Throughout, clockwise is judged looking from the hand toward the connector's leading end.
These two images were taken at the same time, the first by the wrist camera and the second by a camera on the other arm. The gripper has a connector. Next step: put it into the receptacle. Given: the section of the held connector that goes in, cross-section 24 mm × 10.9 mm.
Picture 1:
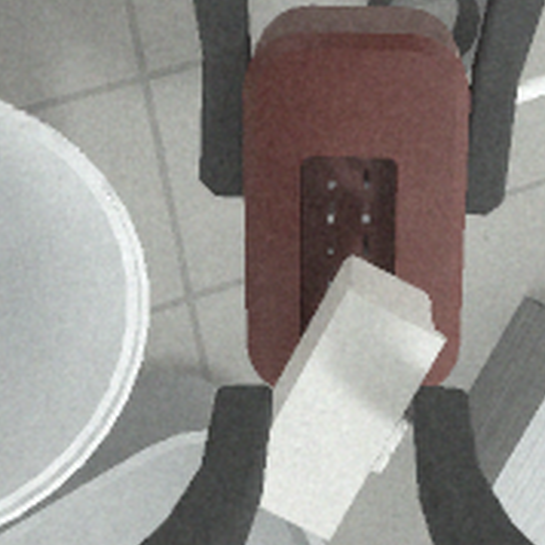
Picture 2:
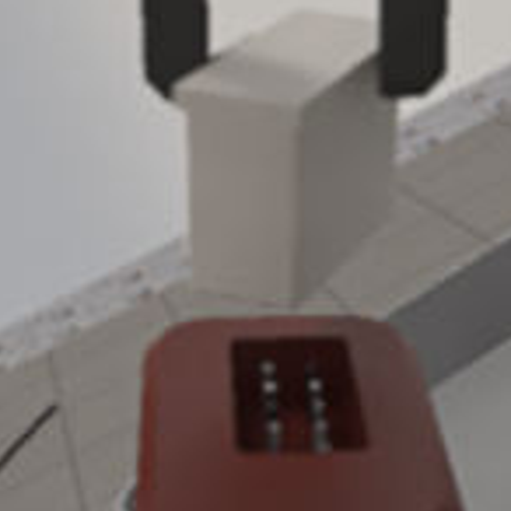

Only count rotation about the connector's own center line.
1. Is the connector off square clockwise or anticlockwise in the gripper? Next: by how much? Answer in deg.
clockwise, 27°
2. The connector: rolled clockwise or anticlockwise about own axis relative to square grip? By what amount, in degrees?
clockwise, 27°
